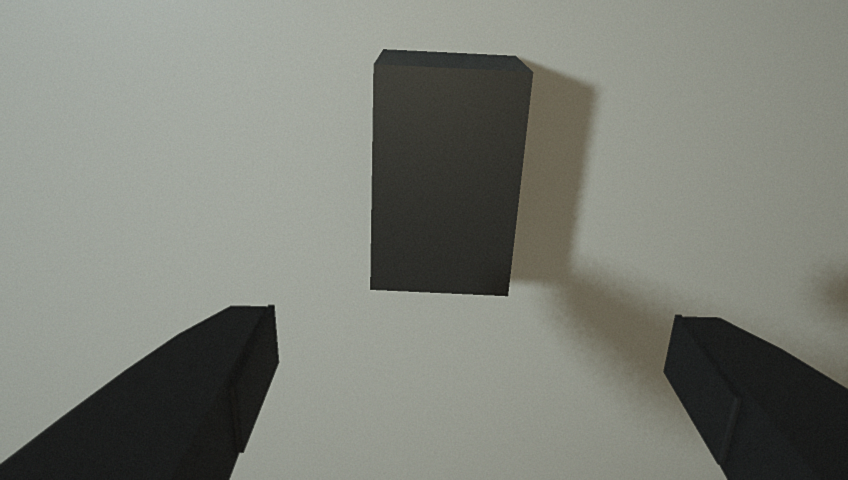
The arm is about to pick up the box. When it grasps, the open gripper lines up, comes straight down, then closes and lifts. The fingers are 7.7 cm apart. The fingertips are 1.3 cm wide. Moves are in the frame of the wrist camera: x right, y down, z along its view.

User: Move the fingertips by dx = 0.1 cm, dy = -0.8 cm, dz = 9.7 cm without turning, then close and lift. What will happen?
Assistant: It's held firmly, and lifts cleanly.

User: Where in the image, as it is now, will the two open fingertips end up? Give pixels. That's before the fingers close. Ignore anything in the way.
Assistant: [343, 268] and [562, 274]
